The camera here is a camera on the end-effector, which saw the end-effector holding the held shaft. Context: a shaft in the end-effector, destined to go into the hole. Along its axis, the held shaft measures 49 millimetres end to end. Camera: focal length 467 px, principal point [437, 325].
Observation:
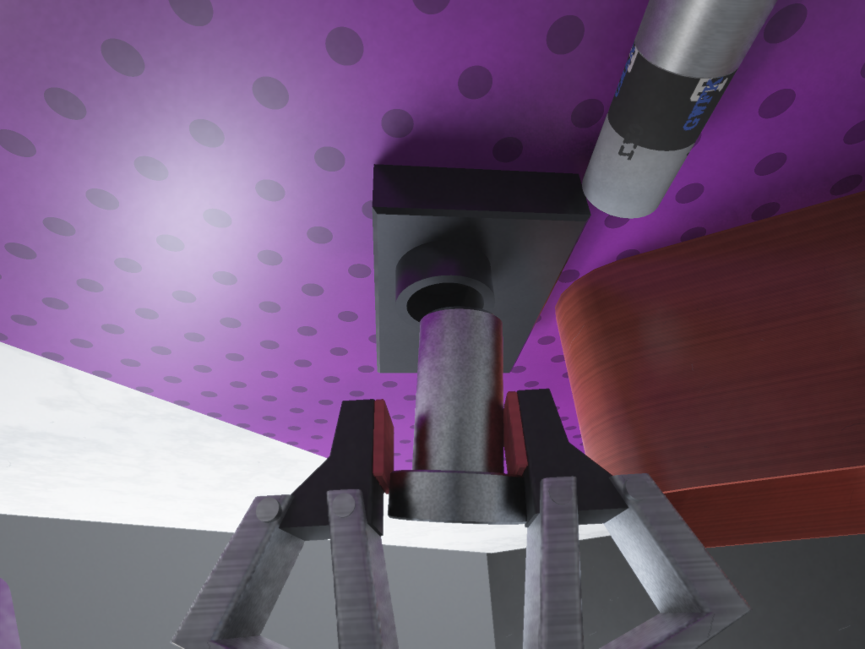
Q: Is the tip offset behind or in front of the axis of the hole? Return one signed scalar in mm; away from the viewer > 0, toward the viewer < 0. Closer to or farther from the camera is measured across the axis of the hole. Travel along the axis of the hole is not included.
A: -7
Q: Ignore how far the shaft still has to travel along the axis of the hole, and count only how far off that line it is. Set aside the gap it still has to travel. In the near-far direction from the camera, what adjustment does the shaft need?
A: Move it farther from the camera.
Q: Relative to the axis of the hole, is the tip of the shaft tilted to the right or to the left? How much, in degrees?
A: Right, 6°
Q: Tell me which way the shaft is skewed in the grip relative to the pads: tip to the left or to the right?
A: Right
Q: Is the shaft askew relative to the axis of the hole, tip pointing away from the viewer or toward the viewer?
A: Toward
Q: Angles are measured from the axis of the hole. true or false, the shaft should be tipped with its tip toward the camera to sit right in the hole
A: false
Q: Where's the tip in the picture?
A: [461, 320]
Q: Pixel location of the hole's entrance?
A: [445, 306]
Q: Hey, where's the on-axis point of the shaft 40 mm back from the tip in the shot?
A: [457, 479]
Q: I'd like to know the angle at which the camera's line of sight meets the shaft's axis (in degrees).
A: 69°
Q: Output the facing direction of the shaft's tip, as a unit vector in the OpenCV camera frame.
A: [0.04, -0.94, 0.35]
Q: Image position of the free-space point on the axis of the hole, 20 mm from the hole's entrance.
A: [449, 368]
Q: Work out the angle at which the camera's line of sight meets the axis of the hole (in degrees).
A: 56°
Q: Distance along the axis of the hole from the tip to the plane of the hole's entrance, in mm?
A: 10 mm
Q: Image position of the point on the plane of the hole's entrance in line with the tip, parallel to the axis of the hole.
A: [458, 291]
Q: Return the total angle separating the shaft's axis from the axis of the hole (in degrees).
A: 13°
